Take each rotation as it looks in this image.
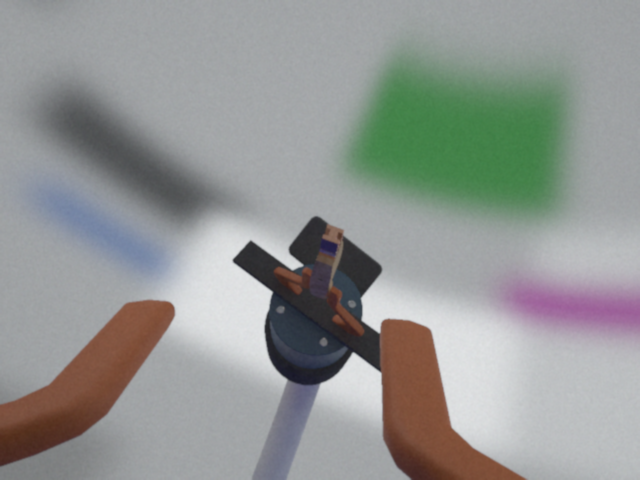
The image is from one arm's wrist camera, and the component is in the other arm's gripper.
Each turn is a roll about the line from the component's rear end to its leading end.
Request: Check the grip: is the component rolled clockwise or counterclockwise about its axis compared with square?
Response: counterclockwise

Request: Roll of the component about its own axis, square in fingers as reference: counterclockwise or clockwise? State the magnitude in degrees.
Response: counterclockwise, 16 degrees
